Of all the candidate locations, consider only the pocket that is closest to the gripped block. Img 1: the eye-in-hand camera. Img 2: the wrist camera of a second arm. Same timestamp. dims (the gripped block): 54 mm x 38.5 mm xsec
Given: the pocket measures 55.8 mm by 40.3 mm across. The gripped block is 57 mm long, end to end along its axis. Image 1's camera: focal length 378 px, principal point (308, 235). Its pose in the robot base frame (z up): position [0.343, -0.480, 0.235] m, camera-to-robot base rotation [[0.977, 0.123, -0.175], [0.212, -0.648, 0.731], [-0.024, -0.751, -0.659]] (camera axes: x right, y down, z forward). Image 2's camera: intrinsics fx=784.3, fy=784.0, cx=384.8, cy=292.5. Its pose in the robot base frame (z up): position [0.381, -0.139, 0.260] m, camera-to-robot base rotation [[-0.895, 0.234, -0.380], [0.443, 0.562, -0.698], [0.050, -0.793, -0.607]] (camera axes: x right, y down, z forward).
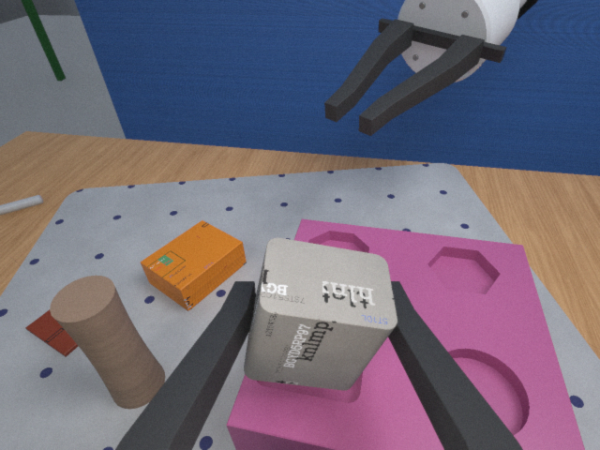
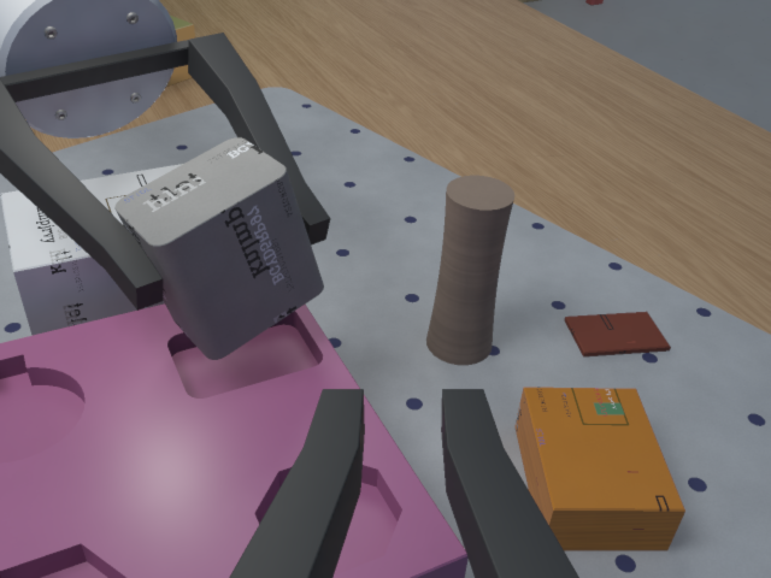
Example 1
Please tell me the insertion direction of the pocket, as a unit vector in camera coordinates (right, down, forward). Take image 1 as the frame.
[0.02, 0.75, 0.66]
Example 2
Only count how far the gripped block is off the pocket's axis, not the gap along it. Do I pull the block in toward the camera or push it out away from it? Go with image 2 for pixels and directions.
Pull it in toward the camera, 7.0 mm.
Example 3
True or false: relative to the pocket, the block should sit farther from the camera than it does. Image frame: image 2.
False
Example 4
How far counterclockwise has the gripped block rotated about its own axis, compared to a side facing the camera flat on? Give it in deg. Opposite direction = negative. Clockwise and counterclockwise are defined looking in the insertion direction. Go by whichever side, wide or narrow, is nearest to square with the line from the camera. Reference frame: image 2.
16
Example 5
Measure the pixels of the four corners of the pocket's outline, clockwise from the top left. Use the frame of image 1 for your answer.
(273, 321), (366, 336), (358, 405), (252, 383)
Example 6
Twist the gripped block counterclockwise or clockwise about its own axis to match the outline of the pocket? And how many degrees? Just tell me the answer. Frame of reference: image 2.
12° clockwise
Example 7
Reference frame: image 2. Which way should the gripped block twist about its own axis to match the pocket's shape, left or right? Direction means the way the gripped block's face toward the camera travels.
left
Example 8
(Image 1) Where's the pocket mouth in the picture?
(312, 359)
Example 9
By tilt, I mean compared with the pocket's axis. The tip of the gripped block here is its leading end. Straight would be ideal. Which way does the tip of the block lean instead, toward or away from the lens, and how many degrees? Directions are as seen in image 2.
Away from the lens, 4°
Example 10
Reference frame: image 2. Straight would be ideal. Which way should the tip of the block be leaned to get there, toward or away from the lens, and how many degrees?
Toward the lens, 4°
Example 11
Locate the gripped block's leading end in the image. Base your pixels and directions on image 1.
(300, 348)
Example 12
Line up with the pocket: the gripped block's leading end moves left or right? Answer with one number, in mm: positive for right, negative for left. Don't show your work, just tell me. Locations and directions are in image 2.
-2.7
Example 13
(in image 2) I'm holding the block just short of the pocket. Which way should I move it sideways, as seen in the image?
Left.
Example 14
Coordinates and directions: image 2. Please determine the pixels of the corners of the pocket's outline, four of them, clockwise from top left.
(163, 337), (291, 304), (328, 362), (190, 402)
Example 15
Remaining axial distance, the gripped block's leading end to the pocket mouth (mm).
18.9 mm
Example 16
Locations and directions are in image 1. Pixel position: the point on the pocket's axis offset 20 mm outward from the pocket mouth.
(311, 338)
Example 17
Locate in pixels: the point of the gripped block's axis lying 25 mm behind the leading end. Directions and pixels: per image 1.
(311, 321)
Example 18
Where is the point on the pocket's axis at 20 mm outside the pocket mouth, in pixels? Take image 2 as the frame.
(242, 311)
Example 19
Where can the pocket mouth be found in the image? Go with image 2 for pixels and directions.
(245, 349)
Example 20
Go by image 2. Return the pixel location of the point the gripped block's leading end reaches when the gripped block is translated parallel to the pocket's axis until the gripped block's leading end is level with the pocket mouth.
(250, 338)
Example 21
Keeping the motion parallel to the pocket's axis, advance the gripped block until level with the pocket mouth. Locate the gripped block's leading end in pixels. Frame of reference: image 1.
(301, 367)
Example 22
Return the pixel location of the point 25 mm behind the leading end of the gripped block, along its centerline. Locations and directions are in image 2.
(228, 255)
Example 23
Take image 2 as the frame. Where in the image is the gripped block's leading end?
(248, 302)
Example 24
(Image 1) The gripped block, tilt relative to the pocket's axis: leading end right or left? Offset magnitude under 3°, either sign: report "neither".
left
